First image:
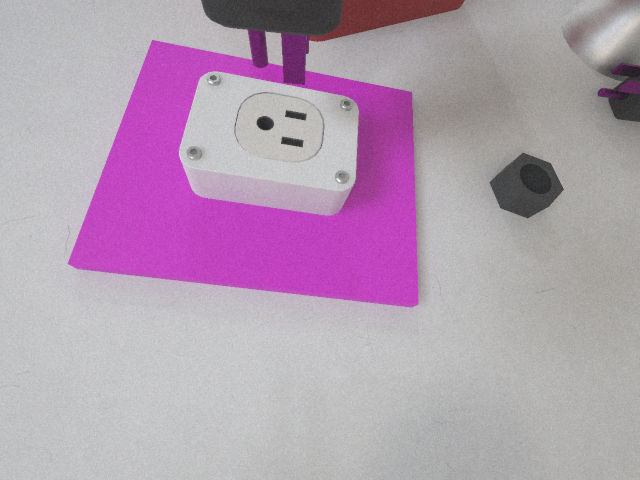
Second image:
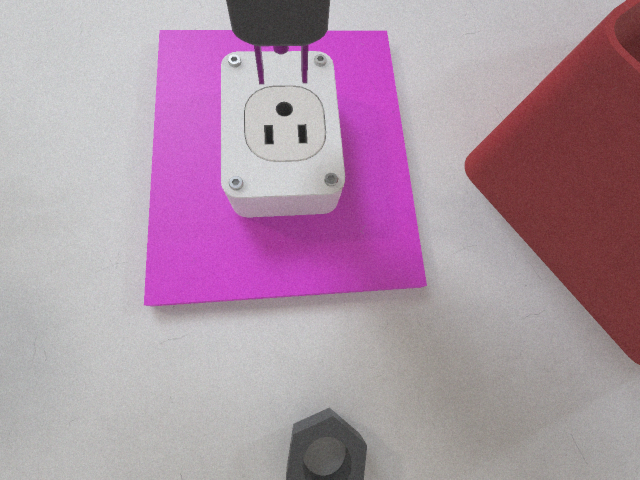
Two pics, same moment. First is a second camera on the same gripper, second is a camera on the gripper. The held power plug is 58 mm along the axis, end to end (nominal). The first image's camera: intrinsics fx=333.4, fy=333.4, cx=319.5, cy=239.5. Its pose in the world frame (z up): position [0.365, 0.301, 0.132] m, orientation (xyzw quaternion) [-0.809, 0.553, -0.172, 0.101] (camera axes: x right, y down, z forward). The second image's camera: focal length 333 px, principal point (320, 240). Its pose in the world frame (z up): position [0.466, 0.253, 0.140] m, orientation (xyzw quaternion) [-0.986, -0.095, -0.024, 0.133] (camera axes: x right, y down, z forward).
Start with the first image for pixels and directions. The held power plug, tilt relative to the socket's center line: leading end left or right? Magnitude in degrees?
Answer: 6.3° right
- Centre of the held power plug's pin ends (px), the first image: (279, 65)
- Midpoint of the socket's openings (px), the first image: (280, 125)
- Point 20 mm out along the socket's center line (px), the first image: (284, 84)
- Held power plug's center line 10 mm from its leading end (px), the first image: (277, 35)
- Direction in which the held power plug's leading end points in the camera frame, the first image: [-0.06, 0.36, 0.93]
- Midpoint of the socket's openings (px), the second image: (285, 122)
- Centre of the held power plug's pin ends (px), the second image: (282, 64)
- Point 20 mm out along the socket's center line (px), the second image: (283, 85)
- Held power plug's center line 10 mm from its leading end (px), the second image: (280, 33)
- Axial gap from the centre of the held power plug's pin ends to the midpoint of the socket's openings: 27.1 mm
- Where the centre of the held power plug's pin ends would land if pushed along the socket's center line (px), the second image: (284, 118)
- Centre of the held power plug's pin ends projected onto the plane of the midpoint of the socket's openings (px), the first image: (276, 125)
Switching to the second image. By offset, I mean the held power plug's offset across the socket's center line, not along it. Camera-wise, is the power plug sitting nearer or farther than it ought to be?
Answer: farther
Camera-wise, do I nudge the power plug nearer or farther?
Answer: nearer
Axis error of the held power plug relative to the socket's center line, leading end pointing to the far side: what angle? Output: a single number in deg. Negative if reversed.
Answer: -6.3
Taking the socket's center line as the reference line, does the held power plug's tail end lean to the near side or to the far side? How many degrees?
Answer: 6.3° to the far side
